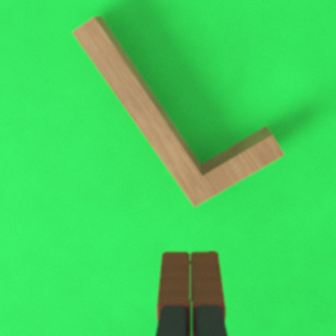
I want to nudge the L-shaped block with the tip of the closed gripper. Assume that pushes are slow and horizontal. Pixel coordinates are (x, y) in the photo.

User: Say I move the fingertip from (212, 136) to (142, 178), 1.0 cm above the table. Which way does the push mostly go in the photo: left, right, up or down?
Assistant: left

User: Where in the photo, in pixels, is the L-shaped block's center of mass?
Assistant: (175, 127)

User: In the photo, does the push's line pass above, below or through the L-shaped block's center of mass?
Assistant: Below it

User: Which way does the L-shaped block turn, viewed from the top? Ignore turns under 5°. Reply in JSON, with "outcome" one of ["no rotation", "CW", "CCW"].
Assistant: {"outcome": "CW"}
